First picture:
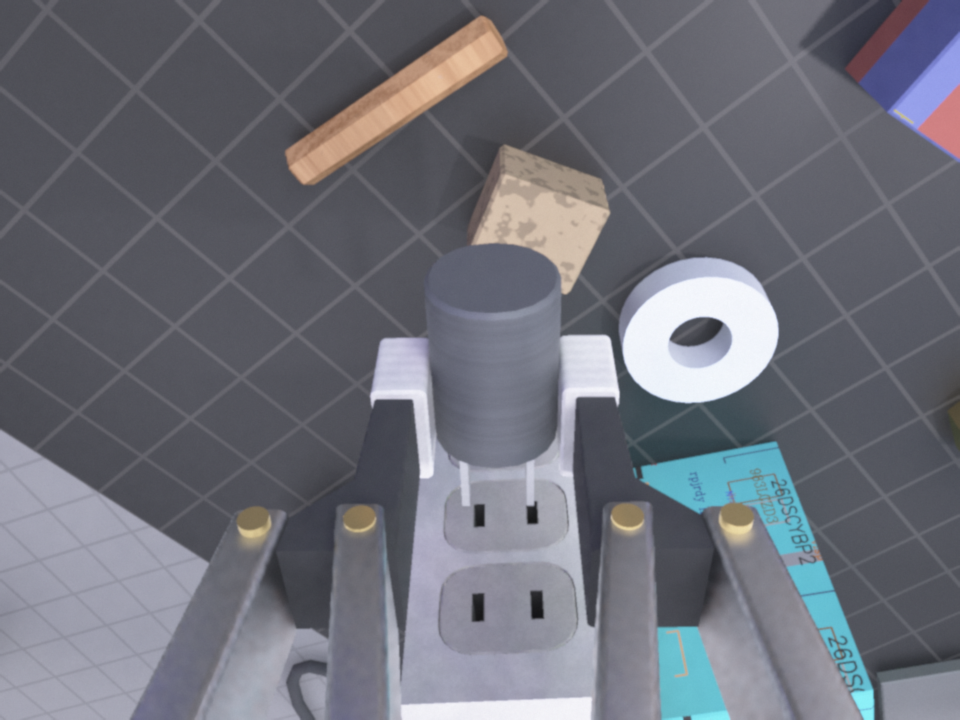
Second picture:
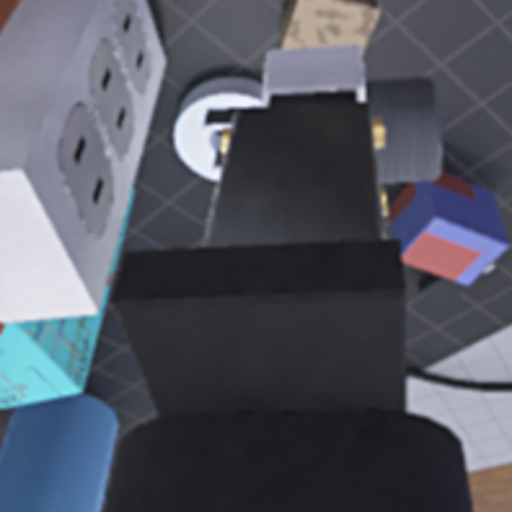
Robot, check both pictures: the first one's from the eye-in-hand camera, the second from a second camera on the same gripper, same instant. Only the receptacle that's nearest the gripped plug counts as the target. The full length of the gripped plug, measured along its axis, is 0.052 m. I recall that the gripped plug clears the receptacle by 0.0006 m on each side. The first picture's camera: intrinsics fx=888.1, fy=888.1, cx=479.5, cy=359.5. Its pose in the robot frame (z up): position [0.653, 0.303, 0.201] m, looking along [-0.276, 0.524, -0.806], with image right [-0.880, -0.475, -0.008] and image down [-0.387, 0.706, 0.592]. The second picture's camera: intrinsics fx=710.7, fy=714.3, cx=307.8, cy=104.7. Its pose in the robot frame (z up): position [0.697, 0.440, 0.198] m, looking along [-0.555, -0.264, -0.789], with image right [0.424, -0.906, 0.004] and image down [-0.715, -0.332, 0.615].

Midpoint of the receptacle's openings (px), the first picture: (507, 605)
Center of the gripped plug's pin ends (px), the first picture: (498, 495)
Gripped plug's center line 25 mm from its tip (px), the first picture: (495, 400)
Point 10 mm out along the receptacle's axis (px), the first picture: (504, 575)
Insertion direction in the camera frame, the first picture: [0.08, 0.80, 0.59]
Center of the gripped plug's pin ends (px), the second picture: (209, 141)
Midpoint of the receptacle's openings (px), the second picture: (89, 170)
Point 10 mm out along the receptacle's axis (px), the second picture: (131, 166)
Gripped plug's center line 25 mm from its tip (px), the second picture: (316, 134)
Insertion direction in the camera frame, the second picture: [-0.99, 0.11, 0.08]
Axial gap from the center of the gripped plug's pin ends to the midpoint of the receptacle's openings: 27.5 mm
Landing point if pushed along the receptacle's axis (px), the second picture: (94, 153)
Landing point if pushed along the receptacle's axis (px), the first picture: (506, 584)
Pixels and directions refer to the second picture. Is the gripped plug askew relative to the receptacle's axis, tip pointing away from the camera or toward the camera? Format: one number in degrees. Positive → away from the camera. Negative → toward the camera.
-1
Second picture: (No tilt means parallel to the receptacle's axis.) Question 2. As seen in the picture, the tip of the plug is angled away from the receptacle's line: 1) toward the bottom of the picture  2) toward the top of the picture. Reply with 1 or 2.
2
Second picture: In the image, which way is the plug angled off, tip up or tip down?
Tip up
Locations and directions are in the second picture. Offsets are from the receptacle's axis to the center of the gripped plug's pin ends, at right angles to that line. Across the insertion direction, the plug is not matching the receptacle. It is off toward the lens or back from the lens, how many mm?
Back from the lens, 4.3 mm.
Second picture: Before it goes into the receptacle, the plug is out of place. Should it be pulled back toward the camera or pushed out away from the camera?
Pulled back
